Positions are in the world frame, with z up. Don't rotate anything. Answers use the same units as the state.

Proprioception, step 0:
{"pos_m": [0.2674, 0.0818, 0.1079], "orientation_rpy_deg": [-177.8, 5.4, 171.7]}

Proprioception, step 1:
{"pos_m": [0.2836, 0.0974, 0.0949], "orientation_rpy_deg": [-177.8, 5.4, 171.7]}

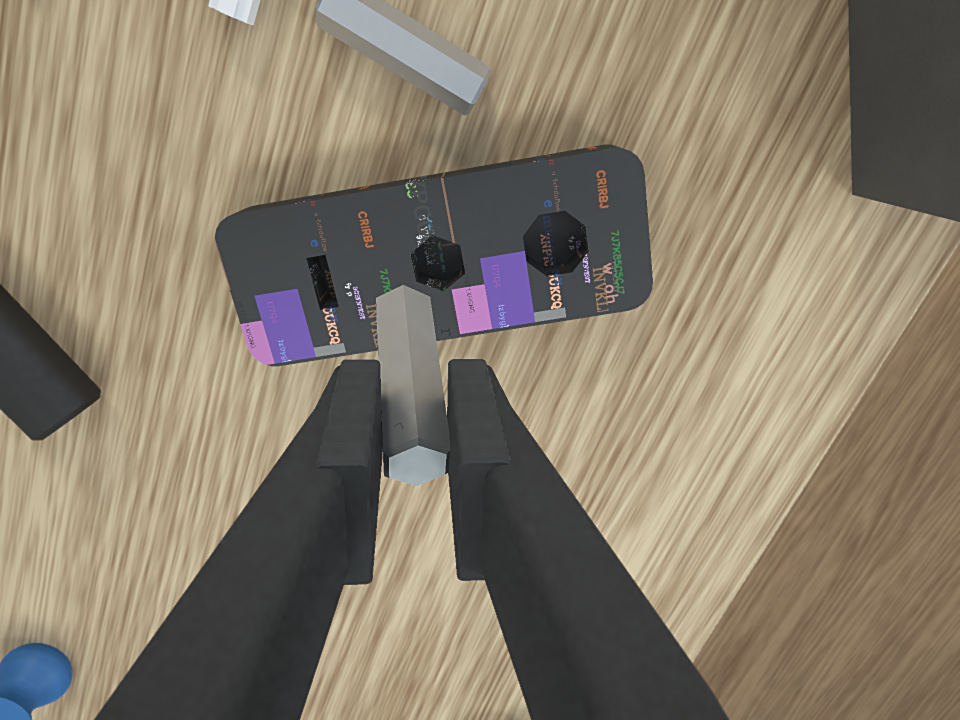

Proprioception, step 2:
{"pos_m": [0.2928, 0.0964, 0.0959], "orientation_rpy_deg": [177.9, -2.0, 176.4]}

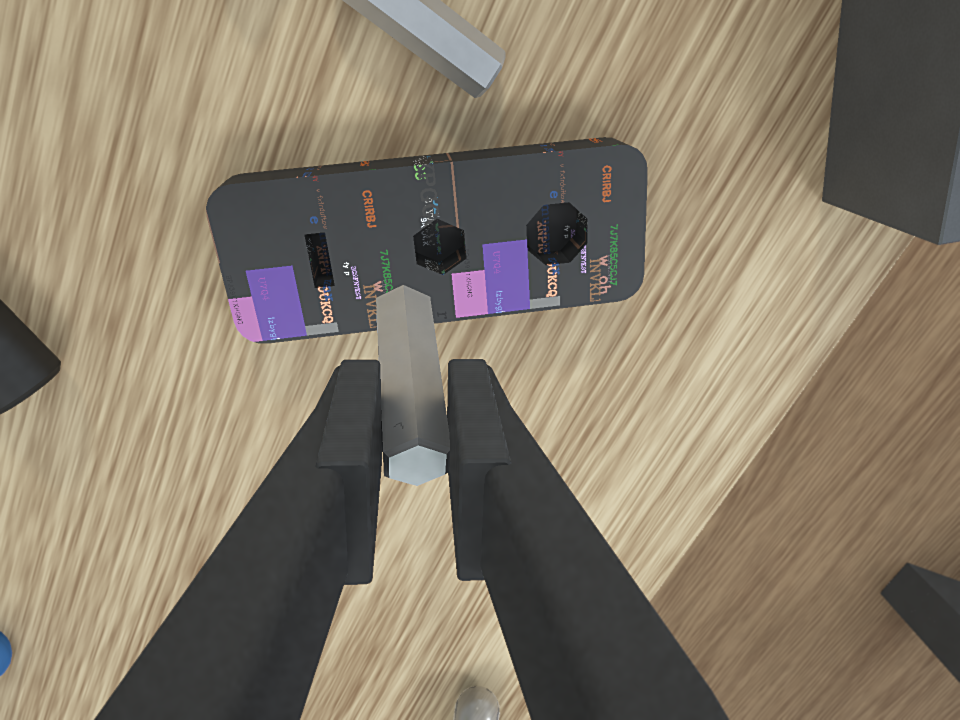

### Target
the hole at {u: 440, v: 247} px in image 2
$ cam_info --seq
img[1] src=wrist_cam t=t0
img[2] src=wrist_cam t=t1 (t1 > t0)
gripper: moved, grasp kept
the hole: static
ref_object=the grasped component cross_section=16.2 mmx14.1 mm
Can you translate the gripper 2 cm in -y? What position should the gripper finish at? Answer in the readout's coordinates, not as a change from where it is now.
[0.2928, 0.0764, 0.0959]
